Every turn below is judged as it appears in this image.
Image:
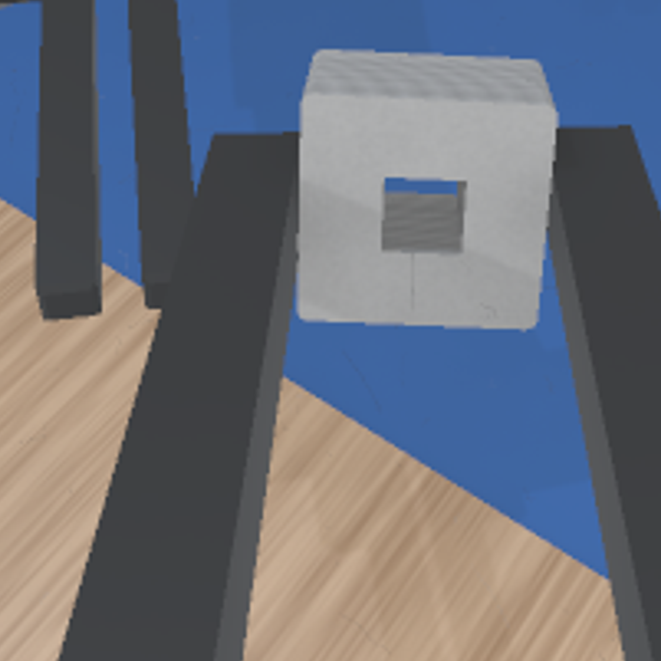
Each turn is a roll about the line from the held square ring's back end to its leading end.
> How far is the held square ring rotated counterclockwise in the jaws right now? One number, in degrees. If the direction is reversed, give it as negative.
-4
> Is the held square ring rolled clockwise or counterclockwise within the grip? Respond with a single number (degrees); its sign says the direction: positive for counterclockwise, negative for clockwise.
-4
